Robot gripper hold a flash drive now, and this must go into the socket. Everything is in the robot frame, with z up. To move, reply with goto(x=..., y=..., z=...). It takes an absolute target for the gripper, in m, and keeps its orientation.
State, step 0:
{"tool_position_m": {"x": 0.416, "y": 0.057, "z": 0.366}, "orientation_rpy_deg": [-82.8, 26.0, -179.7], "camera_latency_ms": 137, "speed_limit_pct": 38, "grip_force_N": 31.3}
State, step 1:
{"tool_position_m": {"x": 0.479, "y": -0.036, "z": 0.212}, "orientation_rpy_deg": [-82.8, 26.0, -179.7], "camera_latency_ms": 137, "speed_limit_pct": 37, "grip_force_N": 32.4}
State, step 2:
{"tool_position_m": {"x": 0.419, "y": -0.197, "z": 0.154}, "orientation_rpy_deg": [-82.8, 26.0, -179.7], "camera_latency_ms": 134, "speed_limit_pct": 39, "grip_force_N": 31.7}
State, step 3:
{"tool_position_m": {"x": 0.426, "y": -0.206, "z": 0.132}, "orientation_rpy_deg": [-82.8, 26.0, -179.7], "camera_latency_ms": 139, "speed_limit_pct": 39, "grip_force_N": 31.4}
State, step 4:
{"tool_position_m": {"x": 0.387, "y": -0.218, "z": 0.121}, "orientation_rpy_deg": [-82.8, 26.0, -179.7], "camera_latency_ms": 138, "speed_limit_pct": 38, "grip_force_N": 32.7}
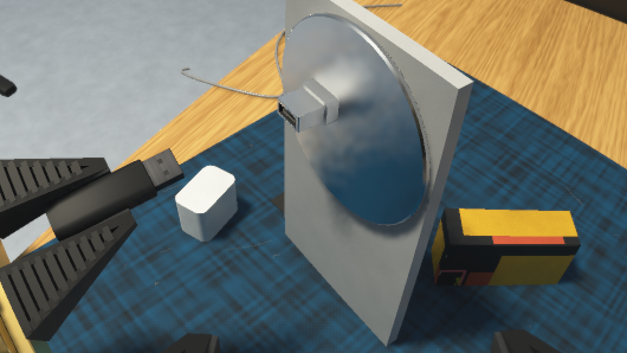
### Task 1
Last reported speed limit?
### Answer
38%
